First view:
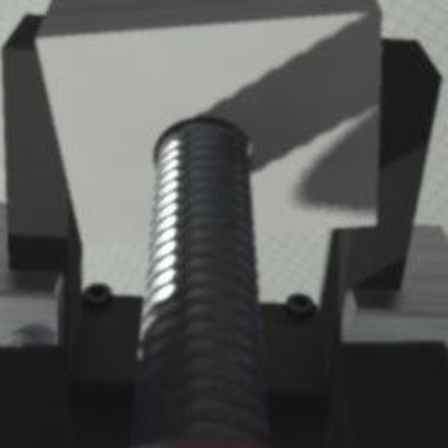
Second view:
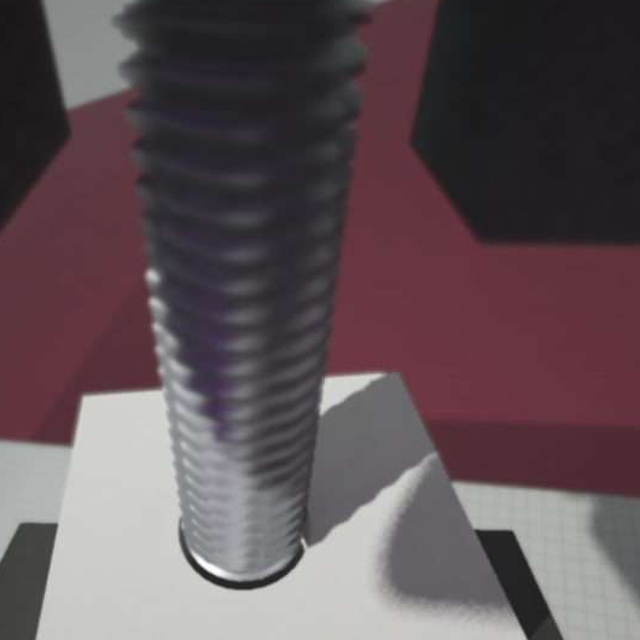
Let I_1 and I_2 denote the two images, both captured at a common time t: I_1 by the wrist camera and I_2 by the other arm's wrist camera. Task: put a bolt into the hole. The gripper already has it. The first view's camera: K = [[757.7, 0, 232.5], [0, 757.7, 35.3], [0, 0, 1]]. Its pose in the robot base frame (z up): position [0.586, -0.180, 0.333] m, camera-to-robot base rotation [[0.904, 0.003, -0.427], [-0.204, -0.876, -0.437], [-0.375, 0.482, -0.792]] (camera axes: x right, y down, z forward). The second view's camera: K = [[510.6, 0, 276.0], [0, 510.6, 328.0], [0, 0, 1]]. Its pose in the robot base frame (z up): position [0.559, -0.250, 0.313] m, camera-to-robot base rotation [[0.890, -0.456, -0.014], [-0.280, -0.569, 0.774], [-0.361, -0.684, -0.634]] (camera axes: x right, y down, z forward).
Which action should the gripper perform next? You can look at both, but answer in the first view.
It's lined up and straight, so push it straight in.
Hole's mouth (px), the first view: [203, 157]
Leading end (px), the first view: [203, 159]
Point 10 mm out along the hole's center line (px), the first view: [203, 223]
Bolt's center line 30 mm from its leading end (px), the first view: [201, 422]
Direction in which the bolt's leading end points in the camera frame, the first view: [-0.03, -0.49, 0.87]
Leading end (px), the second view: [244, 523]
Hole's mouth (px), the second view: [244, 523]
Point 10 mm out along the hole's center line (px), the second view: [245, 445]
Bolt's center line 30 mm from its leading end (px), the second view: [245, 158]
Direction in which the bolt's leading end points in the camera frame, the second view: [-0.04, 0.78, 0.62]
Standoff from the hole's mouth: 0.2 mm
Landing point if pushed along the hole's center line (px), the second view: [244, 524]
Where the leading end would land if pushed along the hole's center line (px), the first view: [203, 158]
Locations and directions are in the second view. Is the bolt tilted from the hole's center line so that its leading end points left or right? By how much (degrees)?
0 degrees
